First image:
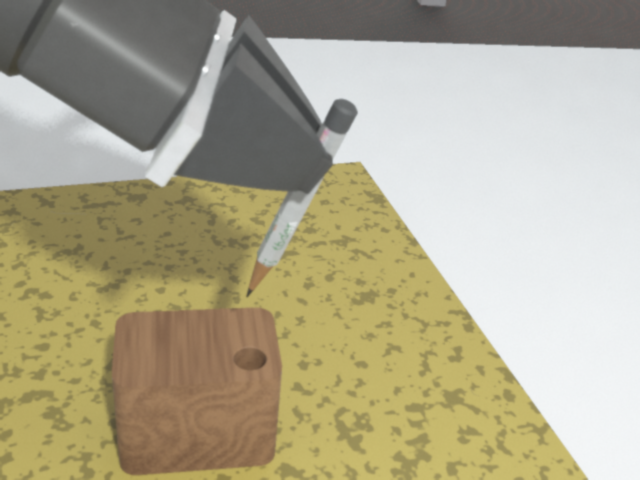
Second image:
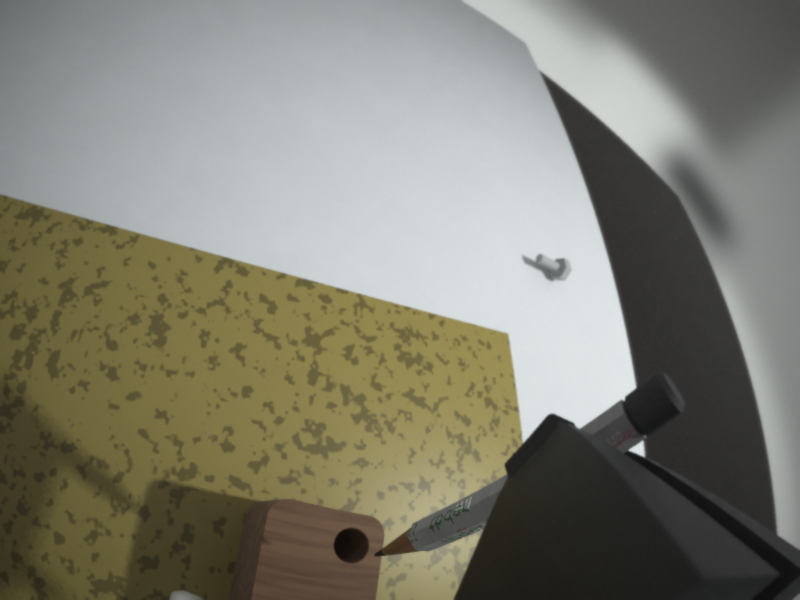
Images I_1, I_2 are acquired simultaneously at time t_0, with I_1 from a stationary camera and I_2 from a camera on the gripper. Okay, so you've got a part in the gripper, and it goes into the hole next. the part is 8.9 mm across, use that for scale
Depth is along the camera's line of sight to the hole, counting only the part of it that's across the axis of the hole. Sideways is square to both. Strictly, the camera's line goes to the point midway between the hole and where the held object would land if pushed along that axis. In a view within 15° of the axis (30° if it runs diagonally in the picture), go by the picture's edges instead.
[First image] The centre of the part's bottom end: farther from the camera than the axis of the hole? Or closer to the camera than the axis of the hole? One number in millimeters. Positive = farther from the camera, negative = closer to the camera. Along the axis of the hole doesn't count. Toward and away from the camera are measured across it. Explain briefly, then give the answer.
The first image: leading end at [247, 296], hole at [250, 358]
The second image: leading end at [375, 555], hole at [351, 545]
Let g be the gap along the axis, d the offset away from the first image's camera, and s the offset to the right in the first image
s ≈ -2.4 mm
In the first image it looks 23.7 mm out along the axis: 0.73 g + 0.69 d = 23.7
In the second image it looks 7.4 mm out along the axis: 0.38 g - 0.92 d + 0.11 s = 7.4
Solving: g = 29.0 mm, d = 3.7 mm
Answer: 3.7
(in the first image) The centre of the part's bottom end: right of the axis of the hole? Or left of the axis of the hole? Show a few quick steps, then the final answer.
Leading end at [247, 296], hole at [250, 358]
Gap along the axis ≈ 29.0 mm
Pushed straight in, it lands at [244, 351]
Its miss has a component of 5.8 px left
Scale that way ≈ 2.45 px/mm
Offset = 5.8 / 2.45 = 2.4 mm
Answer: Left
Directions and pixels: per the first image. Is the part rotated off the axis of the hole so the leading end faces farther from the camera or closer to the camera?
Farther
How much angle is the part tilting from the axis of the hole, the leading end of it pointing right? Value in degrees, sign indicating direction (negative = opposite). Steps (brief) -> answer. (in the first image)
Leading end at [247, 296]
50 mm back along its center line: [296, 201]
If it were straight, that would be at [251, 186]
The difference has a component of 45.2 px right
At about 2.83 px/mm, that's 45.2 / 2.83 = 16.0 mm
Its tail end leans asin(16.0 / 50) = 19° that way, so its leading end points left
Answer: -19
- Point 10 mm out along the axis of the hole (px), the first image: [251, 339]
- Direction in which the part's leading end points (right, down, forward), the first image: [-0.40, 0.72, 0.57]
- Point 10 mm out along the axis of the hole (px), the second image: [362, 547]
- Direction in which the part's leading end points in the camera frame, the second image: [-0.59, 0.65, 0.48]
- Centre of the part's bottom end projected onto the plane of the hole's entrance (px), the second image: [340, 548]
